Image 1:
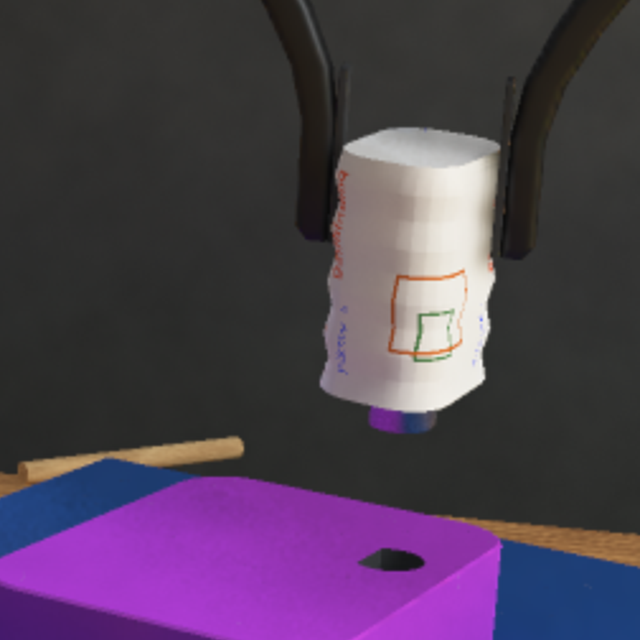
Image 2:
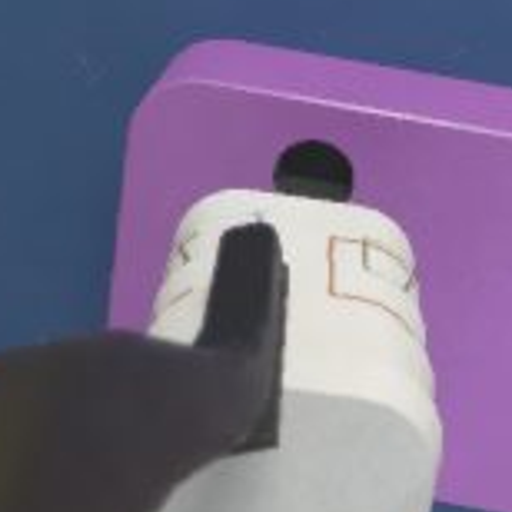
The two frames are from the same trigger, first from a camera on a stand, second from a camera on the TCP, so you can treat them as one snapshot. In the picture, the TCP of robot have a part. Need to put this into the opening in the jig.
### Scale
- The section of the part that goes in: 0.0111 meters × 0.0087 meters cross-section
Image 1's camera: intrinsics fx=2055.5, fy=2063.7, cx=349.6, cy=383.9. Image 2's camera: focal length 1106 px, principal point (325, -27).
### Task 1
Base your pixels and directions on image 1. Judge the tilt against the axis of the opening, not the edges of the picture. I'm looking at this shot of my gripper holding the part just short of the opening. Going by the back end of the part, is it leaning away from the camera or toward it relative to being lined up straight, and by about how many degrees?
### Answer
Toward the camera, 6°

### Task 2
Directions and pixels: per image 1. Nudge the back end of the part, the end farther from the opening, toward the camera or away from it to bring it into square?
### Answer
Away from it

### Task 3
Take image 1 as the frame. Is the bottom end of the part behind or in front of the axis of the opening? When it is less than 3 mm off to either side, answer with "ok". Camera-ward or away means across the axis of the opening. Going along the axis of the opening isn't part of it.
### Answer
ok
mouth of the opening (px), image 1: (388, 559)
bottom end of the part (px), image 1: (399, 421)
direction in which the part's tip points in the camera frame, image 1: [-0.07, 0.94, 0.33]
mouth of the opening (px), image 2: (313, 178)
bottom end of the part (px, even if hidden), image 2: (291, 254)
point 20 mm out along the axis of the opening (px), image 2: (295, 245)
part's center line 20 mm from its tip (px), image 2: (286, 342)
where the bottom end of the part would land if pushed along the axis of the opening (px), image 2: (312, 178)
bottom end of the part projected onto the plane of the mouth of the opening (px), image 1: (388, 559)

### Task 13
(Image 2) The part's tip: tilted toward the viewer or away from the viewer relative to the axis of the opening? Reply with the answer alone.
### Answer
away

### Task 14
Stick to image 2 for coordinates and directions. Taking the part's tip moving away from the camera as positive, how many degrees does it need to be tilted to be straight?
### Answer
-3°

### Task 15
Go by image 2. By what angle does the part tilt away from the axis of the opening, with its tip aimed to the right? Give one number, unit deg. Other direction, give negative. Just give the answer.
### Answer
-5

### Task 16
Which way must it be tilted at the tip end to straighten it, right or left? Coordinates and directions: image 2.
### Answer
right
